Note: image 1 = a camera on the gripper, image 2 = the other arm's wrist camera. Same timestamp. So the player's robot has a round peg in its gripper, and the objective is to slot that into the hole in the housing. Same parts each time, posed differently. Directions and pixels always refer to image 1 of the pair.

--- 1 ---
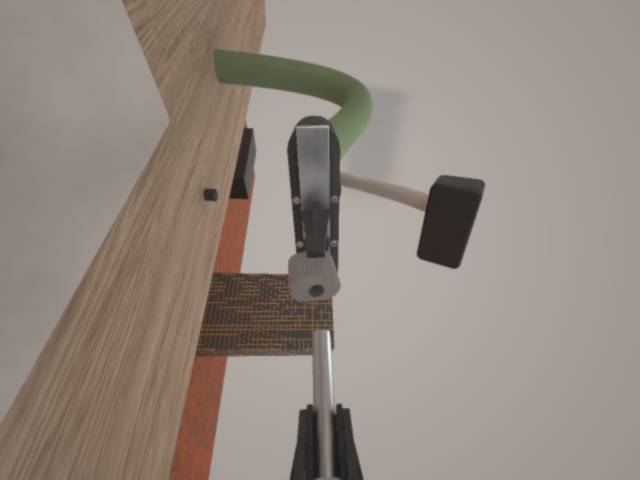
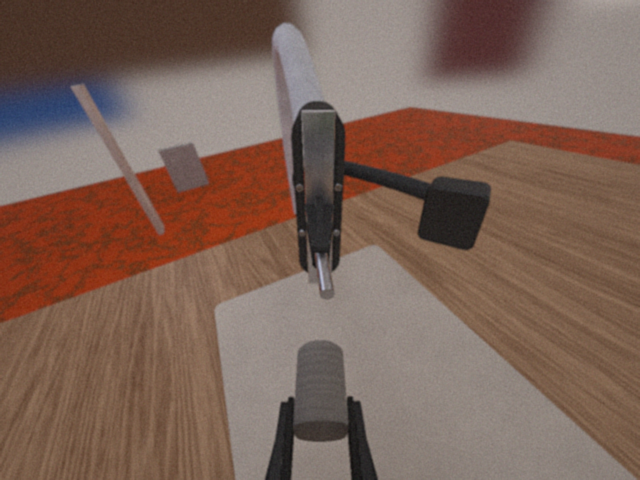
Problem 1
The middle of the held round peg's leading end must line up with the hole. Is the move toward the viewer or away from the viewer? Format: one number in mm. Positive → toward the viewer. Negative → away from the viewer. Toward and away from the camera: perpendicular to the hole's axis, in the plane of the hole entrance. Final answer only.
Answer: -3
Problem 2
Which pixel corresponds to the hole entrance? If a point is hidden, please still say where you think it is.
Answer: [316, 291]
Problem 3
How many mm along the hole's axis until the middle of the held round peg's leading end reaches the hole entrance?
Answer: 26 mm

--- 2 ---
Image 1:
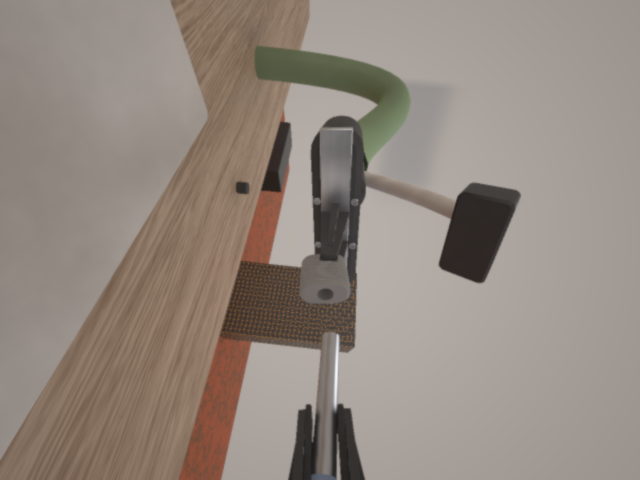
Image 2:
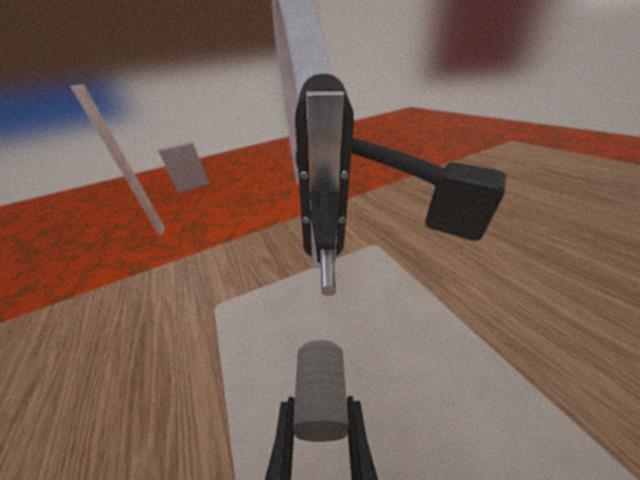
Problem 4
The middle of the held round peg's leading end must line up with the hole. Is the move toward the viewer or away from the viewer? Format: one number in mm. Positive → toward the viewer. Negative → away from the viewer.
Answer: -4
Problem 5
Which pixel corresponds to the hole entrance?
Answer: [325, 294]
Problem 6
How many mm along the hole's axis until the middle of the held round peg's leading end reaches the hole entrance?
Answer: 26 mm
